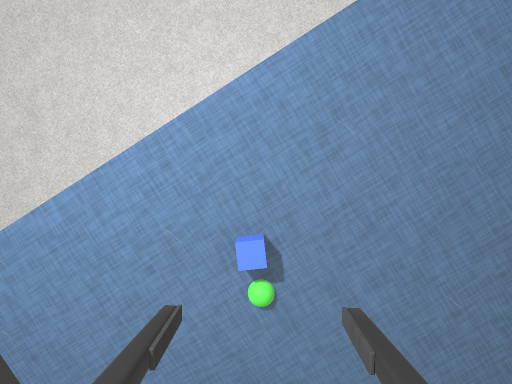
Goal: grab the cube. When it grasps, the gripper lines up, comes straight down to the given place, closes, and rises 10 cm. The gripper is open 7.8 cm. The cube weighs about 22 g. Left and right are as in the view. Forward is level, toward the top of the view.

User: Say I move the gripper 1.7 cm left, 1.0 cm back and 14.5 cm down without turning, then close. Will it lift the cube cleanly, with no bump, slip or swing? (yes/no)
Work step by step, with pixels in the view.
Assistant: Open fingertips: (205, 254) and (284, 255)
Their height above the table: 3.6 cm
Way in: clear.
Between the pads: nothing. They close 0.7 cm short of it.
Answer: no

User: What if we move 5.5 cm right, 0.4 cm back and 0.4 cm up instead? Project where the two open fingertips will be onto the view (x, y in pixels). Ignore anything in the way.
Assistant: (295, 325) and (462, 328)
